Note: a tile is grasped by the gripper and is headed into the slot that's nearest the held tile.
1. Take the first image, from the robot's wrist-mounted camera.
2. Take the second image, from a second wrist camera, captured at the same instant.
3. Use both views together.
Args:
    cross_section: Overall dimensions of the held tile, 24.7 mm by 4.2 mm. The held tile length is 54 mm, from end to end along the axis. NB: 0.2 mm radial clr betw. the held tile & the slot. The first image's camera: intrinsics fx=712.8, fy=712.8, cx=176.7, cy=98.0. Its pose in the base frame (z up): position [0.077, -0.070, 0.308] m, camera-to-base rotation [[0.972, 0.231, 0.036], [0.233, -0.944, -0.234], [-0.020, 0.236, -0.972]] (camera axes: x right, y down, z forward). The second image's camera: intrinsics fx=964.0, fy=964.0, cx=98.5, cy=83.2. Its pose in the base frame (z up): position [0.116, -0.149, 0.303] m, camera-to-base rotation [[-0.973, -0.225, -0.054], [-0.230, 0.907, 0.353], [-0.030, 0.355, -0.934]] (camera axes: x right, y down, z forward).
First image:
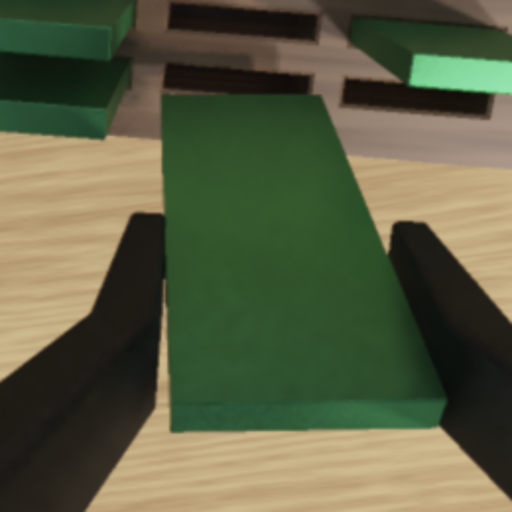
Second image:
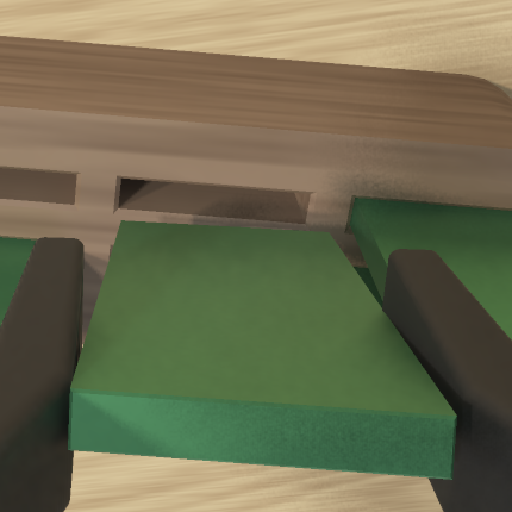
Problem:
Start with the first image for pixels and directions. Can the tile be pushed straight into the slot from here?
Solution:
Not yet. Tilt the tile's rear end 3° to the left and 17° toward the top of the picture, pivoting on its tip. Turn it 3° clockwise, as seen from its rear end. Move the tile 1.0 mm toward the top of the picture. Then guide it straight in.
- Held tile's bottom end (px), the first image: (240, 105)
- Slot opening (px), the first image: (236, 82)
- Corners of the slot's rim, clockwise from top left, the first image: (164, 63), (311, 75), (307, 101), (162, 89)
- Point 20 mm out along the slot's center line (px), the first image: (244, 112)
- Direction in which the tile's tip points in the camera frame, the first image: [-0.04, -0.51, 0.86]
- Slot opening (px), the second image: (214, 203)
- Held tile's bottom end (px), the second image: (223, 243)
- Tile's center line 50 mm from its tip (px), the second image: (254, 410)
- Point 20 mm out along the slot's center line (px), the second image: (228, 287)
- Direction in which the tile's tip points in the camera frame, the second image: [0.09, -0.06, 0.99]
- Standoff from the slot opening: 11.9 mm
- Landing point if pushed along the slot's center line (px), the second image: (215, 196)
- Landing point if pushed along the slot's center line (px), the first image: (235, 88)
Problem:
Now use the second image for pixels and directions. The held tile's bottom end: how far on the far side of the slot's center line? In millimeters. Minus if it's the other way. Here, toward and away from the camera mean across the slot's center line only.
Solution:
-1.0
